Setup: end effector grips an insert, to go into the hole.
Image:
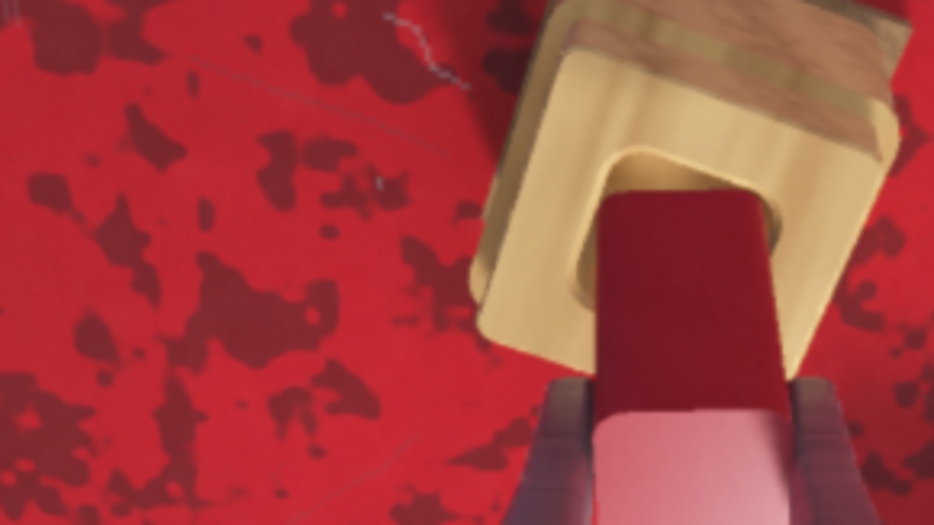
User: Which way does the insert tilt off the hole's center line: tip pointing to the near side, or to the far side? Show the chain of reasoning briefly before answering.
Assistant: If it were straight, the insert would be seen about 25° from end-on
It's seen about 35° from end-on
Its rear end leans 35 - 25 = 10° to the far side, so its tip points to the near side
Answer: near side
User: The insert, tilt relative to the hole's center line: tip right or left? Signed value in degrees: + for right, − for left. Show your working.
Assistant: Tip at [680, 260]
20 mm back along its center line: [689, 415]
If it were straight, that would be at [666, 375]
The difference has a component of 27.7 px right
At about 13.58 px/mm, that's 27.7 / 13.58 = 2.0 mm
Its rear end leans asin(2.0 / 20) = 6° that way, so its tip points left
Answer: -6
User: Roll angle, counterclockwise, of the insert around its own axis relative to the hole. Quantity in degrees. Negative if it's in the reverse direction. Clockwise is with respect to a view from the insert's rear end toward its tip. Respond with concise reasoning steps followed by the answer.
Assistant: Across its tip, its midline runs from [597, 262] to [762, 258]
Matched to the hole, that would run from [601, 238] to [756, 281]
So it's rolled about 20° counterclockwise
Answer: 20
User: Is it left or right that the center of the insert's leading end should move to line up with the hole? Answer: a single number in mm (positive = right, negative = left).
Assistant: -0.7
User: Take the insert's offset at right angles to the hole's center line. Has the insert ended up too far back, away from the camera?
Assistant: No
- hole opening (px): [672, 250]
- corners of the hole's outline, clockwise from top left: [618, 144], [784, 204], [723, 349], [565, 295]
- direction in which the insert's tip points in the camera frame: [-0.04, -0.68, 0.73]
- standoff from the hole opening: 11.0 mm
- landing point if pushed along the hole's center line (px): [685, 209]
